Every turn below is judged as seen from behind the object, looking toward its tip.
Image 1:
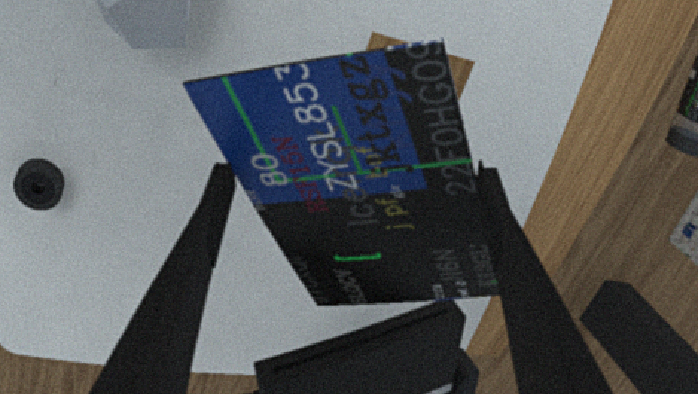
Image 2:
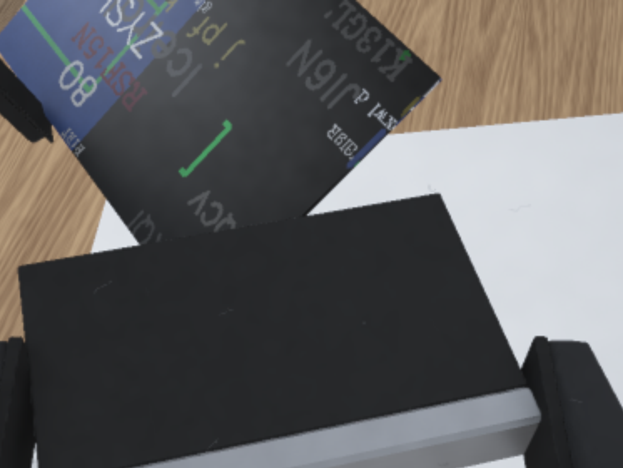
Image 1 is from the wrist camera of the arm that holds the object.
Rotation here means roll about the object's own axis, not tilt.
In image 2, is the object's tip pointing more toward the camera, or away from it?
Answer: Toward
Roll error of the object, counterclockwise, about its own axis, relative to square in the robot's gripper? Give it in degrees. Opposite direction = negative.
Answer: -7.0
